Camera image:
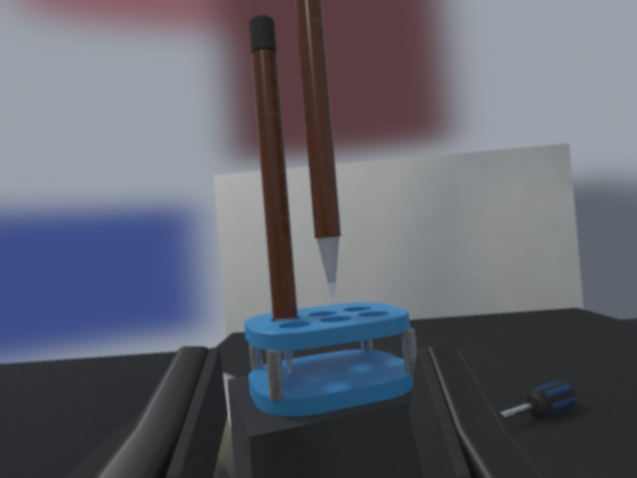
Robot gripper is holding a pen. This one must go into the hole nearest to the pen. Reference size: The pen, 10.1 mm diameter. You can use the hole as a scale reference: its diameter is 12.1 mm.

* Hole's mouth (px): (335, 319)
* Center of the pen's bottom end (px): (333, 297)
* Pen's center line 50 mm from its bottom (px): (321, 164)
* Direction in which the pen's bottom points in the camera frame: [0.08, 1.00, -0.01]
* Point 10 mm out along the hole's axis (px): (333, 292)
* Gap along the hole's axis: 8.0 mm
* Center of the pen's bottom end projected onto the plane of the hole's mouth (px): (334, 318)
